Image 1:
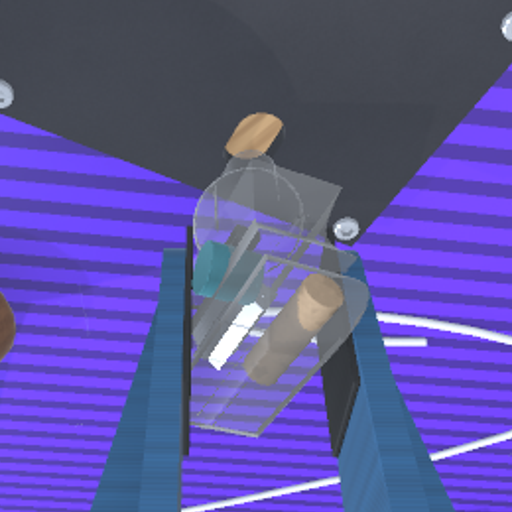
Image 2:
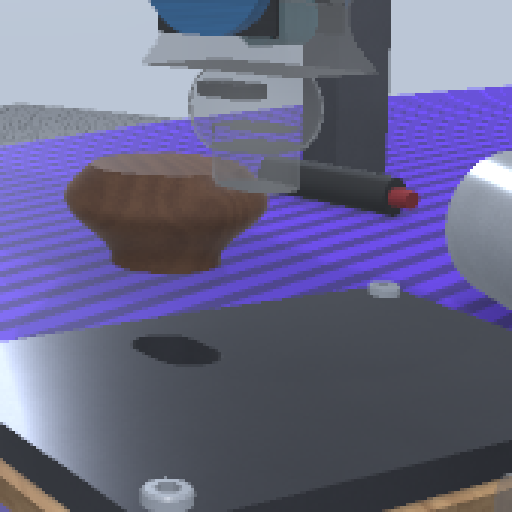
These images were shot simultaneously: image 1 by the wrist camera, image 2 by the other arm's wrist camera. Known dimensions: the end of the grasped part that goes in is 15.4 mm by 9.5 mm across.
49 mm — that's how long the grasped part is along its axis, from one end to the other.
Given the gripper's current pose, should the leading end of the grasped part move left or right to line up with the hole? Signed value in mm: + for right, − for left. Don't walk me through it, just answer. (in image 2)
-12.2
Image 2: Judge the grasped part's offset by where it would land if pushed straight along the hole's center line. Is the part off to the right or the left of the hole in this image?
The right
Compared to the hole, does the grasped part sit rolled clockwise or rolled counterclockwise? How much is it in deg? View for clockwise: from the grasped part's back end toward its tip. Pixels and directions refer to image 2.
counterclockwise, 3.6°
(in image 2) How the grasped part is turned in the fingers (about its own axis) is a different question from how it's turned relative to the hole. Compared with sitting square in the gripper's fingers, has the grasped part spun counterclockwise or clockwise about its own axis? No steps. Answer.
clockwise
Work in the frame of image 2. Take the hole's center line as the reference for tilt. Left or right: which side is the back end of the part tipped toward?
Left
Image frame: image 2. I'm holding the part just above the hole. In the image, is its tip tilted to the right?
Yes
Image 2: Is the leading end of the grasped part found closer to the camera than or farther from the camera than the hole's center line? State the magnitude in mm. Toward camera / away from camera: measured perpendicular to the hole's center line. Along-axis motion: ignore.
closer, 2.2 mm
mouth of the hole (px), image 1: (254, 144)
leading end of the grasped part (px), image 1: (244, 179)
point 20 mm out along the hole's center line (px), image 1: (258, 199)
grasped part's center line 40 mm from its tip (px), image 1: (258, 344)
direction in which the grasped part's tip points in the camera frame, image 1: [-0.02, -0.74, 0.67]
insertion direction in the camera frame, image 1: [0.00, -0.72, 0.70]
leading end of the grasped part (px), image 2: (257, 185)
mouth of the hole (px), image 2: (176, 350)
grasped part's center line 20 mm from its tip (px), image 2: (254, 58)
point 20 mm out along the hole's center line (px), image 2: (178, 230)
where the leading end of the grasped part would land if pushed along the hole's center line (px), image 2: (250, 357)
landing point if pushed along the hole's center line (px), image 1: (239, 100)
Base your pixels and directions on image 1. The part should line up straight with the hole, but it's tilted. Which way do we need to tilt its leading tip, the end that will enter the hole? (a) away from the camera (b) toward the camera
a
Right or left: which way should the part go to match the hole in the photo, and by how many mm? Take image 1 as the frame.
Right, 2.7 mm
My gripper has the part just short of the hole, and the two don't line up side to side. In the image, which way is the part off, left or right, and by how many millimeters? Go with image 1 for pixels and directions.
Left, 2.7 mm
